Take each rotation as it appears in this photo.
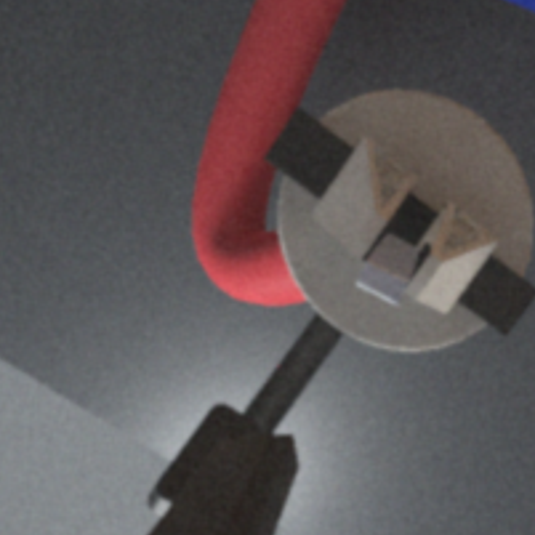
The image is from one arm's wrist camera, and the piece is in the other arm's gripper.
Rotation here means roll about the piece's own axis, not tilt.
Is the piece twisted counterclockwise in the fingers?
Yes
